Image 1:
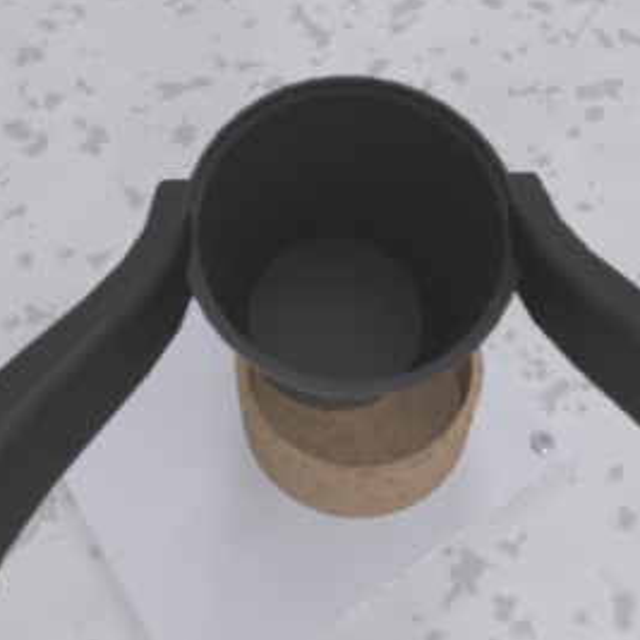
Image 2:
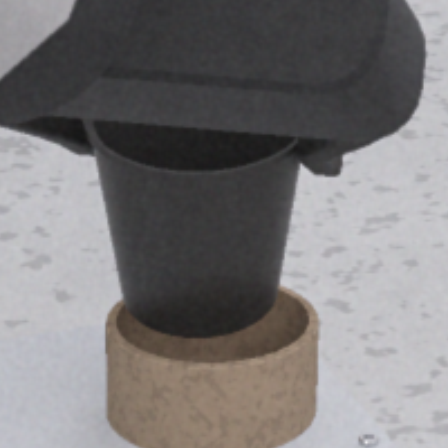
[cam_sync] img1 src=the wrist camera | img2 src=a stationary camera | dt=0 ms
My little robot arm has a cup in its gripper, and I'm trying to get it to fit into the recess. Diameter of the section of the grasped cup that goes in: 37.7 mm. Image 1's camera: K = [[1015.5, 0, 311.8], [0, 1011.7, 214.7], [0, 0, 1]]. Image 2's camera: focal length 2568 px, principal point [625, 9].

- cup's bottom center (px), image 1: [335, 319]
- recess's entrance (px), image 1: [359, 358]
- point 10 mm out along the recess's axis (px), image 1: [360, 335]
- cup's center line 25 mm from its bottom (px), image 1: [342, 281]
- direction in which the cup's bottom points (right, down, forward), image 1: [-0.03, 0.37, 0.93]
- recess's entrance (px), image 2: [213, 319]
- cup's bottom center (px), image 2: [200, 289]
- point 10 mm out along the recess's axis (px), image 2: [213, 281]
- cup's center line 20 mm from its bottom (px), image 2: [199, 223]
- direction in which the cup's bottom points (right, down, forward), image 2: [-0.08, 0.85, 0.52]
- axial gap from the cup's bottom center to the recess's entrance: 4.1 mm
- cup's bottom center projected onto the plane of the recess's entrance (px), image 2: [200, 305]
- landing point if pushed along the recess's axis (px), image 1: [334, 329]

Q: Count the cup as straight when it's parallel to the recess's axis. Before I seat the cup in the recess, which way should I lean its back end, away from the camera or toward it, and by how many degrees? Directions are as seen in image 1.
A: Away from the camera, by 12 degrees.

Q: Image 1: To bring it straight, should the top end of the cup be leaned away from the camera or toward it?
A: Lean it 12 degrees away from the camera.

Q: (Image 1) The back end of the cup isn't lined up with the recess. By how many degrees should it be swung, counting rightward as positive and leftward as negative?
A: -3°

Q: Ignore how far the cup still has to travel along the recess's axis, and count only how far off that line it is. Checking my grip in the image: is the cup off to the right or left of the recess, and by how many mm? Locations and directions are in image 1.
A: Left, 5.2 mm

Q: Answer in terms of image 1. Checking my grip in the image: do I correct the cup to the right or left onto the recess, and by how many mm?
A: Right, 5.2 mm

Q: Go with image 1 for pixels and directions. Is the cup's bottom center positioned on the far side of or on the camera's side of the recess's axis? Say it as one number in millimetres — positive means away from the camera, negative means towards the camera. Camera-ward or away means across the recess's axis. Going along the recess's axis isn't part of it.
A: +6.4

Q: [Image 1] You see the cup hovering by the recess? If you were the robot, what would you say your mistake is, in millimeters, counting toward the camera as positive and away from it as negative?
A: -6.4 mm

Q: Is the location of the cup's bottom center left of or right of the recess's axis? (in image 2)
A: left

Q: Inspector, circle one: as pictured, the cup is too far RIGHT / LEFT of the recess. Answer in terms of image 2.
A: Left
